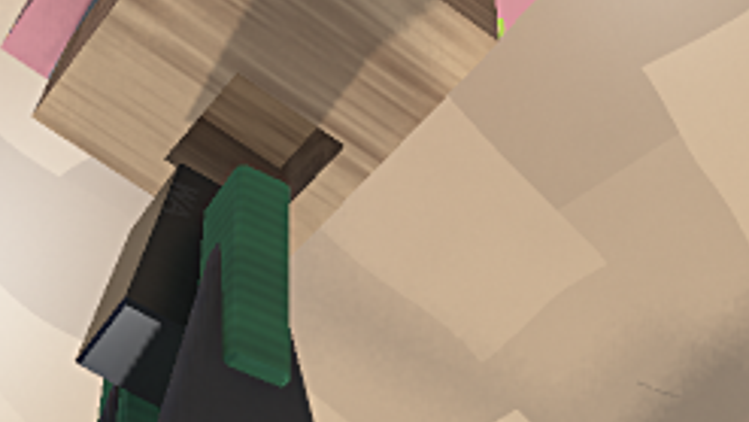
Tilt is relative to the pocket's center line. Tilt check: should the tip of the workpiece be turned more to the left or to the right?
left
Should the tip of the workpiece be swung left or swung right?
It should be swung left.
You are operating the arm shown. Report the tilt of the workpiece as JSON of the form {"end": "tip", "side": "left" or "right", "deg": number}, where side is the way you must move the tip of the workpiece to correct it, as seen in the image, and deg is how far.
{"end": "tip", "side": "left", "deg": 4}
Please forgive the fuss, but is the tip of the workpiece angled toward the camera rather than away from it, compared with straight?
Yes
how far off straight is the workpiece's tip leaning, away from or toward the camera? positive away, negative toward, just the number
-7°
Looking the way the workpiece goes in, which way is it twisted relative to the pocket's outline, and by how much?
Counterclockwise, 5°
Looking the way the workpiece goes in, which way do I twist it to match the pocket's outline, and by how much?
Clockwise, 5°
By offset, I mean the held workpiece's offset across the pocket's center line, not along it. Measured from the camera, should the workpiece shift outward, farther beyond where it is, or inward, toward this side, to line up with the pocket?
Inward
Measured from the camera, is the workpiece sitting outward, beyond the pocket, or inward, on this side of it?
Outward
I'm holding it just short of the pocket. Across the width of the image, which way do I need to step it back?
To the right.
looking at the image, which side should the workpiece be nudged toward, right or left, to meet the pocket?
right
